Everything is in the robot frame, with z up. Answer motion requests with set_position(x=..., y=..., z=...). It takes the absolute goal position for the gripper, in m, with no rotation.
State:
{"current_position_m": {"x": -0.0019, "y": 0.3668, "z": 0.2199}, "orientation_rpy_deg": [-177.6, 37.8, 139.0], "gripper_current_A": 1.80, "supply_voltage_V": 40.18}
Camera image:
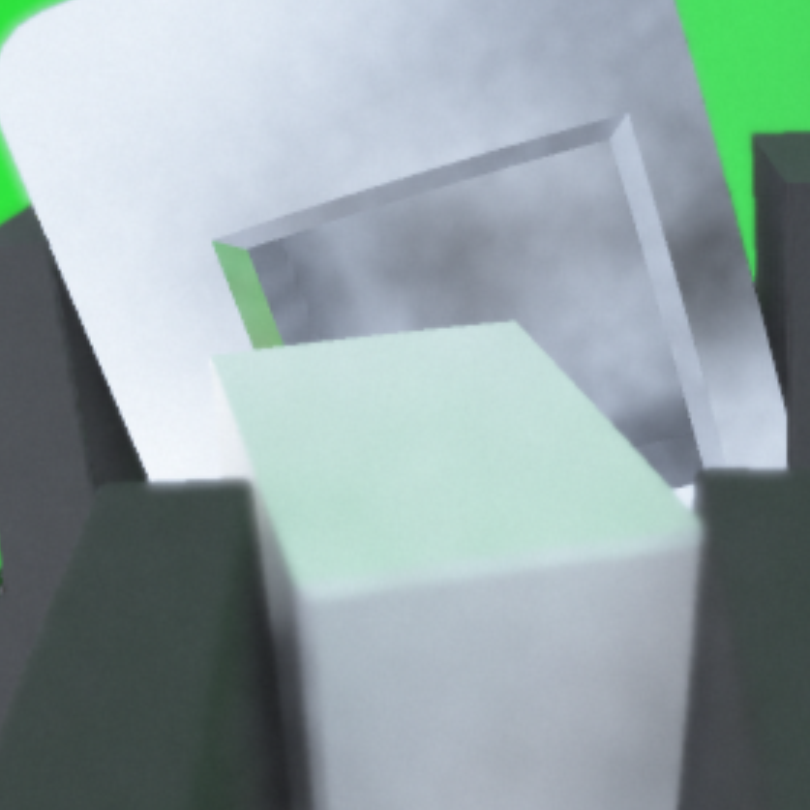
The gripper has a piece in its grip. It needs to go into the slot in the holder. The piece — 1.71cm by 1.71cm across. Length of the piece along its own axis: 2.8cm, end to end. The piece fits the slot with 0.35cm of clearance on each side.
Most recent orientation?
[-177.6, 37.8, 139.0]
